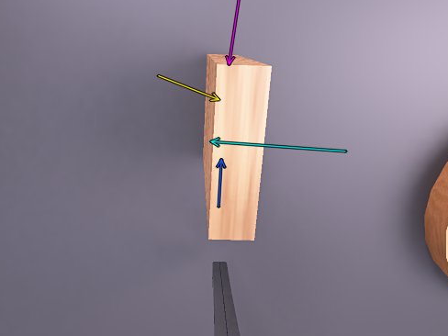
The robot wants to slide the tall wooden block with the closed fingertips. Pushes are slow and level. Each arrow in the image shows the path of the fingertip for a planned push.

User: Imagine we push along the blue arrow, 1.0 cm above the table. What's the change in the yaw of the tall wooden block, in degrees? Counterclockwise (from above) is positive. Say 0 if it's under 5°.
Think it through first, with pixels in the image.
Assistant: The push goes from (218, 206) to (221, 159).
In the image, it goes mostly up.
The center of mass is at (225, 127). Projected to the push's height, it's at (220, 113).
The push's line passes through the center of mass.
Pushing up, through the center of mass, slides it with almost no turn.
Answer: 0
